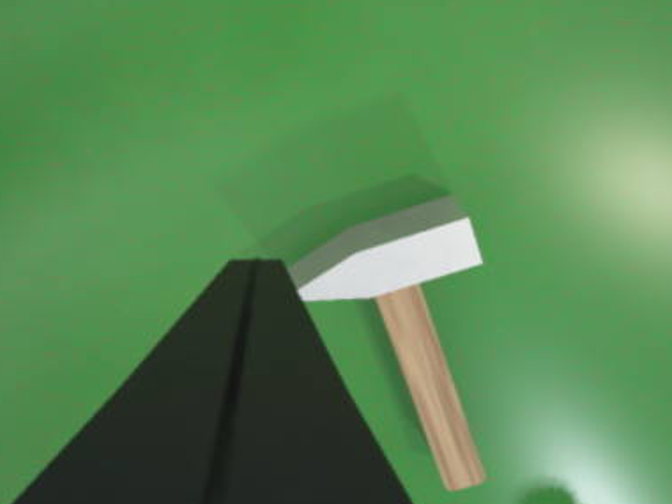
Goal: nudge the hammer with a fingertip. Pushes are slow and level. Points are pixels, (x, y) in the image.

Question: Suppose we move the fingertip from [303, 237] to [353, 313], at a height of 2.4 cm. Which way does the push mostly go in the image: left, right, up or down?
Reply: down

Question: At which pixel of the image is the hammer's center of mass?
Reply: [394, 262]

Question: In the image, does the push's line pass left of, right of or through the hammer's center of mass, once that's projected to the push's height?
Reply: Left of it

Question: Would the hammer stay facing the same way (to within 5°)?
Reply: No
